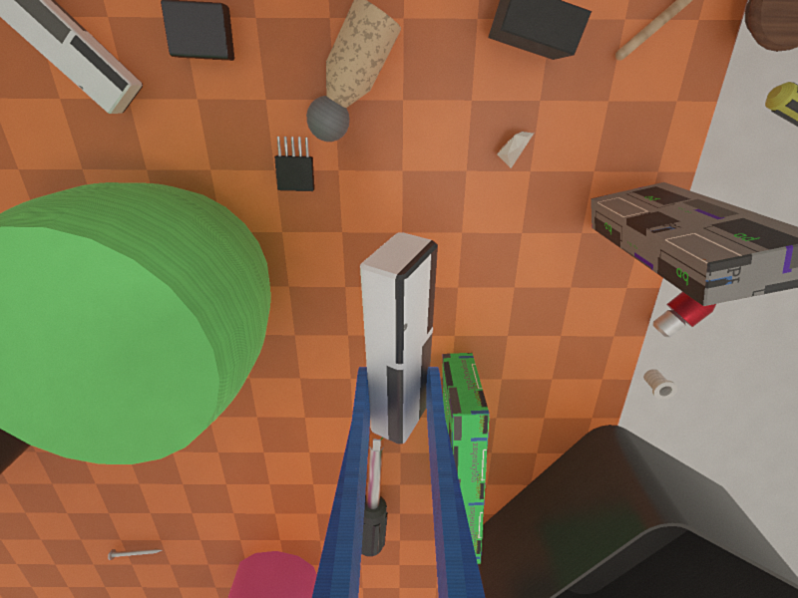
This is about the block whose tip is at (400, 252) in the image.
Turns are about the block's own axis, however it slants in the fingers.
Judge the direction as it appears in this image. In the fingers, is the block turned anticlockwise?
No
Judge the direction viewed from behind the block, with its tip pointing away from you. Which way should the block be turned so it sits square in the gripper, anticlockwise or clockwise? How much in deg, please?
28.8 degrees clockwise
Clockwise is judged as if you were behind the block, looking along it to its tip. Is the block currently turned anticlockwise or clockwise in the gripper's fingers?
Anticlockwise
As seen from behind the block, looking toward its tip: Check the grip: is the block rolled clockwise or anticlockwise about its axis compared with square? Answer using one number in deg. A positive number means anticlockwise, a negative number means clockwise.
28.8
